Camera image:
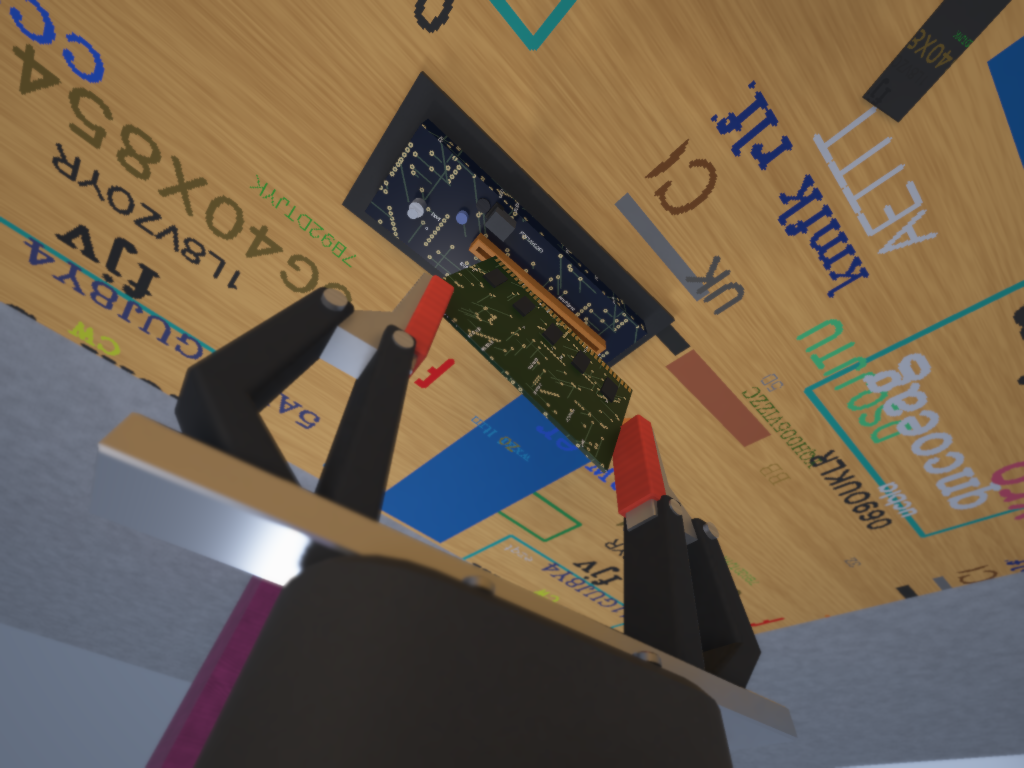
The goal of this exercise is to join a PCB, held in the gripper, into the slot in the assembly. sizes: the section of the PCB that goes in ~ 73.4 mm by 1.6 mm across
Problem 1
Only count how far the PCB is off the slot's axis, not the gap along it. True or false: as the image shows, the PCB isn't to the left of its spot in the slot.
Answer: True
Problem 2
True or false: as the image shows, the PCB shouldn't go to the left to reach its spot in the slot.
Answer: False
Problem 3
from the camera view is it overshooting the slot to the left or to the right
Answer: to the right
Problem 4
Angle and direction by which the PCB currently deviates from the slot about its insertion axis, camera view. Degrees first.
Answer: 4° counterclockwise
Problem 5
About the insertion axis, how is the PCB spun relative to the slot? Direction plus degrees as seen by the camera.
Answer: CCW 4°
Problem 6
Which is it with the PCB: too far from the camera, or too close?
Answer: Too close to the camera, 8.0 mm.
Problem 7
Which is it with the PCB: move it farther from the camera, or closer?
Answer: Move it farther from the camera, 8.0 mm.
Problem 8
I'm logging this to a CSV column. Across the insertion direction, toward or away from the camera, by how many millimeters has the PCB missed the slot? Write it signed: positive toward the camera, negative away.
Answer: 8.0
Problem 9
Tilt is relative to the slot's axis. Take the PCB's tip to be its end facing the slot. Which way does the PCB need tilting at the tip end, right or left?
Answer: Left
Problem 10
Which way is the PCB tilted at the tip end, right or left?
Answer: Right
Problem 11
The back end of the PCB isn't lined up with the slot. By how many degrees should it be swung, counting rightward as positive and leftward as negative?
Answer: +16°
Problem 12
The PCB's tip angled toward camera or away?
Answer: away
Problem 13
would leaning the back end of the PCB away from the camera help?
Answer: yes
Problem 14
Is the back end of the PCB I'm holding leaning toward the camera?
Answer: Yes.
